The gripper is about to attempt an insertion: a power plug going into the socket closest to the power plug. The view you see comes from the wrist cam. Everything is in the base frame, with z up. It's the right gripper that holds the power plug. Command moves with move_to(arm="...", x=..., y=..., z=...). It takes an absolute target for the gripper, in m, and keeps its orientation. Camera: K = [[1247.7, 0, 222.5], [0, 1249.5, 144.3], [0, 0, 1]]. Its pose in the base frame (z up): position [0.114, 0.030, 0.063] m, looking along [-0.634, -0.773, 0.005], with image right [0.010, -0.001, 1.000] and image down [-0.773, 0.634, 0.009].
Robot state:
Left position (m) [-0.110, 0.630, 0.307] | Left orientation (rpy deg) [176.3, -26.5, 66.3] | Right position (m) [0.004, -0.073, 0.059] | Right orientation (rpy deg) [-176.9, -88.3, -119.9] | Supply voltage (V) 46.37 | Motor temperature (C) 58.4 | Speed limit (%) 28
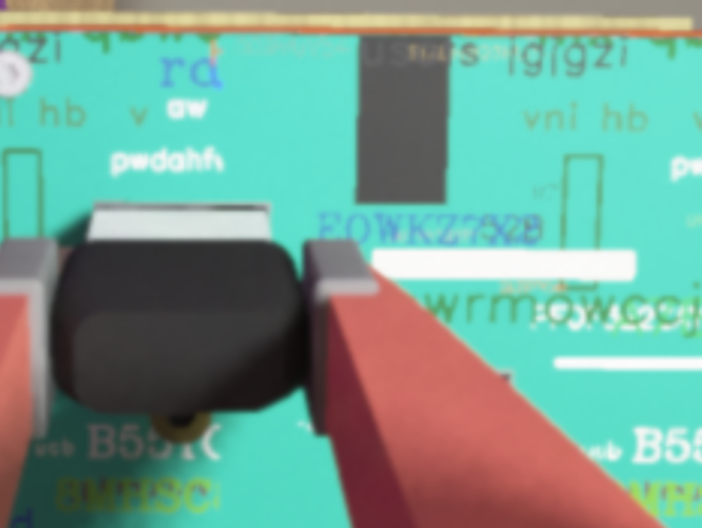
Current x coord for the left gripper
-0.110 m
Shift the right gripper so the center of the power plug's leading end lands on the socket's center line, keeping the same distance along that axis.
move_to(arm="right", x=0.004, y=-0.073, z=0.059)
